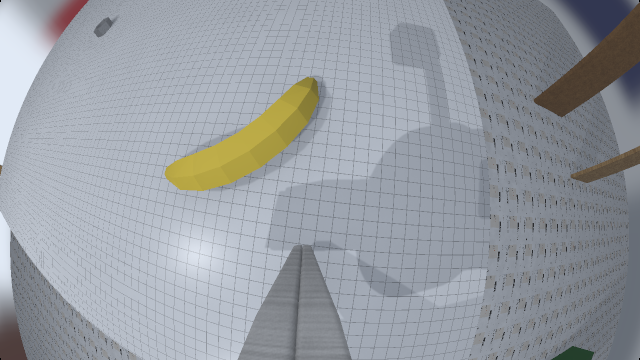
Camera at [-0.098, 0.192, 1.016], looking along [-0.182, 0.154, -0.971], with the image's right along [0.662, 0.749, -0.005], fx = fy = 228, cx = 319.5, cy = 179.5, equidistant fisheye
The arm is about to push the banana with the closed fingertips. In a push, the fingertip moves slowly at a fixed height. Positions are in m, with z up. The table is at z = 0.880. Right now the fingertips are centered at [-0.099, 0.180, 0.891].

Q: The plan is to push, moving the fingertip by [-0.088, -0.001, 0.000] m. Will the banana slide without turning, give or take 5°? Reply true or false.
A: false
